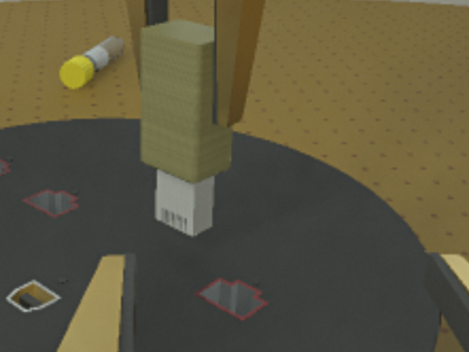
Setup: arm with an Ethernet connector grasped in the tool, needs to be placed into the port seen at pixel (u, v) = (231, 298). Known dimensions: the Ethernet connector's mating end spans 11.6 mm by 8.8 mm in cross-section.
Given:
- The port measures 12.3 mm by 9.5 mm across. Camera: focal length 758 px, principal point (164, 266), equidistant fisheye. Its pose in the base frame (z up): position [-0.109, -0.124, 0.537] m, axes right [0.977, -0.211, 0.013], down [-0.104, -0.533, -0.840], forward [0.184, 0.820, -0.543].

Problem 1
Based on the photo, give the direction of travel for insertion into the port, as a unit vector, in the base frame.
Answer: [0.00, 0.00, -1.00]
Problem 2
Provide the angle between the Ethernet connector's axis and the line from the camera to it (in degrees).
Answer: 61°
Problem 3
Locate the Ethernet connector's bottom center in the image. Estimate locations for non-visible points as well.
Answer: (183, 223)
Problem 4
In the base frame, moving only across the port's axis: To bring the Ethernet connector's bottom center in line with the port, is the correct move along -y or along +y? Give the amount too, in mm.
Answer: -y, 22.8 mm
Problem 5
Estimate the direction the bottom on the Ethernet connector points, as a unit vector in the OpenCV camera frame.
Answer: [-0.01, 0.84, 0.54]
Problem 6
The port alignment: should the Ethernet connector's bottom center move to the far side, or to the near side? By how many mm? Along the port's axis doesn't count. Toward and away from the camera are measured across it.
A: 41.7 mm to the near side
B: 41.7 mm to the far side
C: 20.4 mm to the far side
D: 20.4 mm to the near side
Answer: D
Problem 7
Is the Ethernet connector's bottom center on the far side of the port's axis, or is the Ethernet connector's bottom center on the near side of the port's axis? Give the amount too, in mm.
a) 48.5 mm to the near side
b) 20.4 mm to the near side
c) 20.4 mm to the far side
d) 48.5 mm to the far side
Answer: c
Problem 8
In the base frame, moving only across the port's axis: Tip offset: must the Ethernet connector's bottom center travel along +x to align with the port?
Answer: yes
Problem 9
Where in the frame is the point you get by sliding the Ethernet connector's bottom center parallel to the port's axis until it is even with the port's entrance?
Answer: (183, 246)
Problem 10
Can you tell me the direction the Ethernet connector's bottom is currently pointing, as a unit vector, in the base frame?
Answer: [0.00, 0.00, -1.00]
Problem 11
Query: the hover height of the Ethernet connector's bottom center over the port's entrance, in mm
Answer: 6.5 mm
